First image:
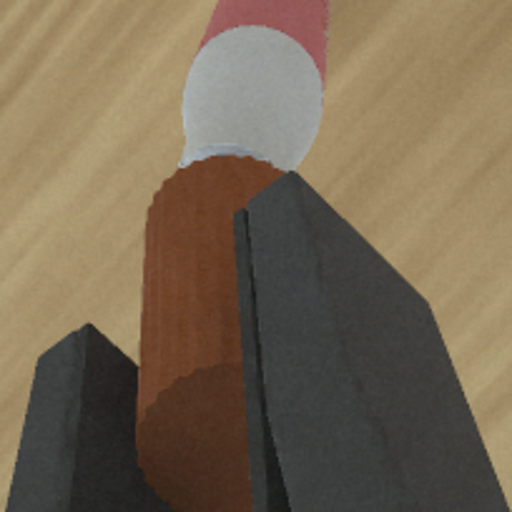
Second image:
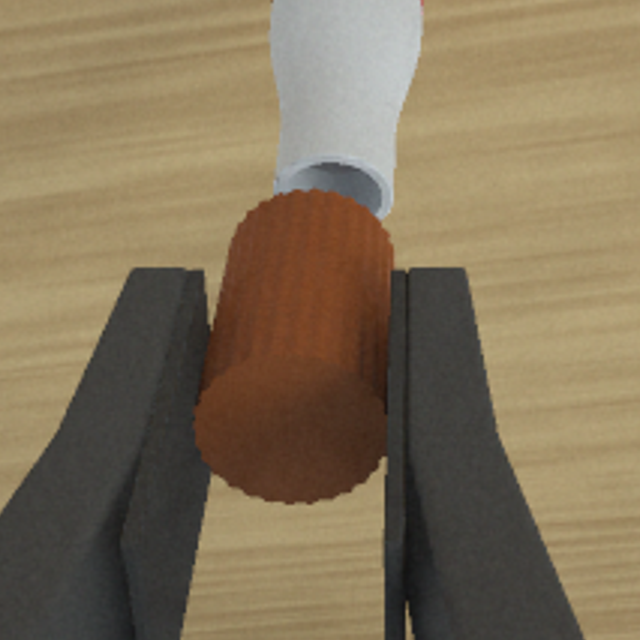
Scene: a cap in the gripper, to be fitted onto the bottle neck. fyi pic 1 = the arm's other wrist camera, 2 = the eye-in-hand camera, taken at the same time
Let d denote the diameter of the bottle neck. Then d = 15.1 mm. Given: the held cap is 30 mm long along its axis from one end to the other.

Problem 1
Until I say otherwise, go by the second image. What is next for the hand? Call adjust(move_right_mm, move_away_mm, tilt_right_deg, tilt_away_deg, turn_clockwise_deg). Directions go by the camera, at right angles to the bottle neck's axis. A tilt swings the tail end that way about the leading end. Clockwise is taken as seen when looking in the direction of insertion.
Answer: adjust(1.9, -0.8, 1, 14, 0)
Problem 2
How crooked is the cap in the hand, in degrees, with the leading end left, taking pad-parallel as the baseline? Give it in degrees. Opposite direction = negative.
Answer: 0
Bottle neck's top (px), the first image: (228, 200)
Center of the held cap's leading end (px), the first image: (228, 225)
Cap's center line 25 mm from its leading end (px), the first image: (239, 402)
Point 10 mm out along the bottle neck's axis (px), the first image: (218, 241)
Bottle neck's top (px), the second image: (333, 197)
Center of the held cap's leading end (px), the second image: (312, 258)
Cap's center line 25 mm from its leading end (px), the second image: (295, 399)
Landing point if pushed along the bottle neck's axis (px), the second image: (317, 200)
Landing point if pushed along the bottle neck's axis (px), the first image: (237, 188)
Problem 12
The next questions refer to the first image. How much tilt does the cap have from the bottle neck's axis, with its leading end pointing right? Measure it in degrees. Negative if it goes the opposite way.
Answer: -11
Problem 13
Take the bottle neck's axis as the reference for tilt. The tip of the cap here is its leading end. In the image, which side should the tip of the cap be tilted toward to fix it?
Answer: Right
